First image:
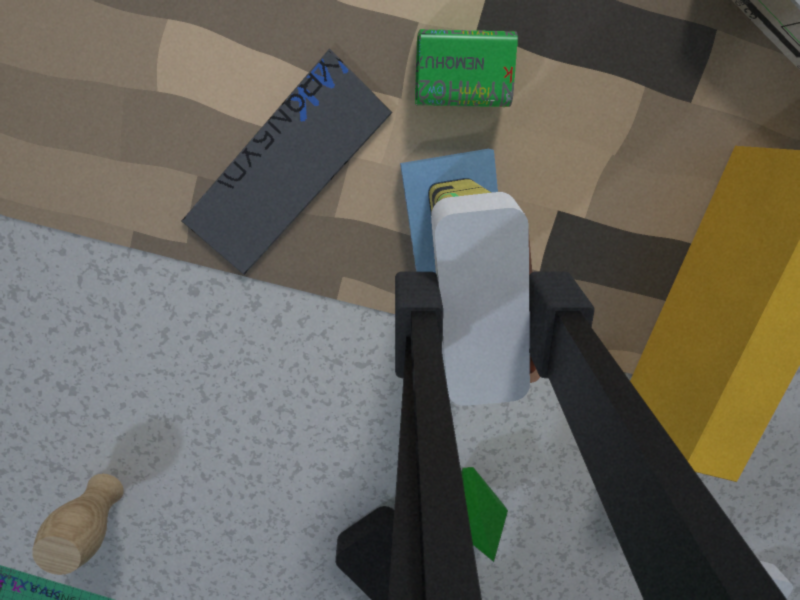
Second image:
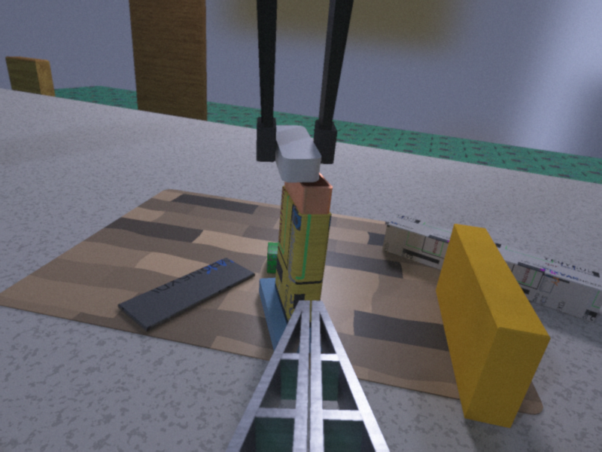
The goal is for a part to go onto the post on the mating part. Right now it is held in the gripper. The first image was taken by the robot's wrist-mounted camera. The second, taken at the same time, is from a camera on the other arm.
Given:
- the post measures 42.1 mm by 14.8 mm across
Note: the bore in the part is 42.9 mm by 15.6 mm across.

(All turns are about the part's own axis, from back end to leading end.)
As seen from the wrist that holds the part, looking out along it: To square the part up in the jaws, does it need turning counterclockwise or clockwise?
Clockwise
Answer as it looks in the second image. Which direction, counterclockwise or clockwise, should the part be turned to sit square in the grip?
Clockwise
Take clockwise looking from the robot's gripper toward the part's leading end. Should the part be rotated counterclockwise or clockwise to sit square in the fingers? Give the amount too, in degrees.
Clockwise, 6°
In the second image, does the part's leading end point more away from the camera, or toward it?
Away
